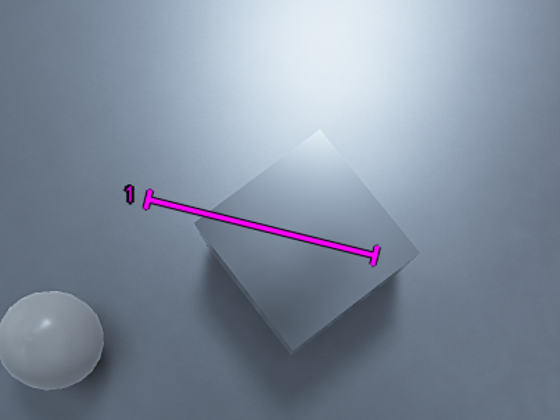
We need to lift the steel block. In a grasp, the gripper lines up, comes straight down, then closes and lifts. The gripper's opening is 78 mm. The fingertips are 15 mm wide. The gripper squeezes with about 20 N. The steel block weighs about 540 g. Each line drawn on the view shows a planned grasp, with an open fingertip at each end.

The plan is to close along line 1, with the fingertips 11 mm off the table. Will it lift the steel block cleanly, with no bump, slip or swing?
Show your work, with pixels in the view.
Open fingertips: (148, 199) and (375, 255)
Way in: a finger hits the steel block at (395, 269).
Answer: No.
